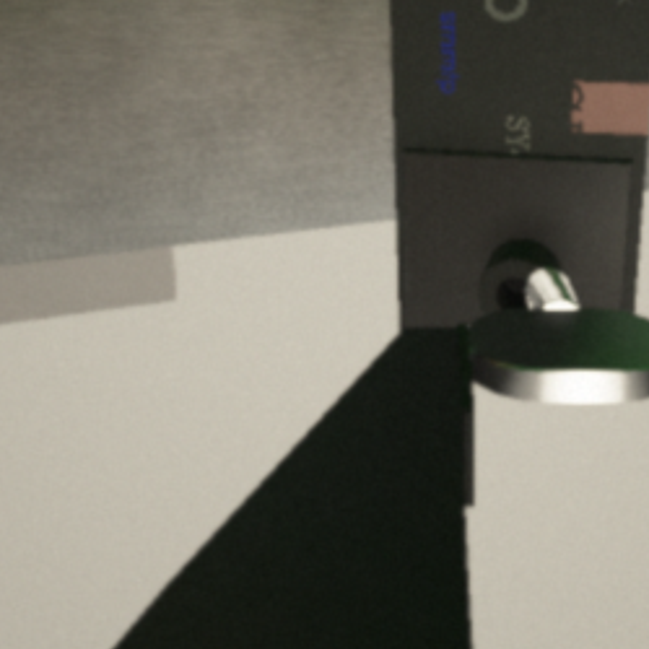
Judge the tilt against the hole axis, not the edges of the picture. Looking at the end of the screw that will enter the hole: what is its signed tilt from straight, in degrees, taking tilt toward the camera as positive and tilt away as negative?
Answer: -7°

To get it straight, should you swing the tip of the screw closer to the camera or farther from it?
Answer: closer

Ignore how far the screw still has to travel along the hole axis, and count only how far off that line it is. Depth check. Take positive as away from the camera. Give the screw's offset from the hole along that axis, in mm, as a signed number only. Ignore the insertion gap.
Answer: -9

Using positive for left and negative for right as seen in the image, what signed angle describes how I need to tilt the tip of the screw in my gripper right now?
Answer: -12°

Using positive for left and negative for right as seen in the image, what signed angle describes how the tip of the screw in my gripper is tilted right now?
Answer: 12°

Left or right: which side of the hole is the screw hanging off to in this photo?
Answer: right

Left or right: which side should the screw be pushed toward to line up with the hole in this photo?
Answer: left

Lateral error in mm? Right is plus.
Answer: 5 mm
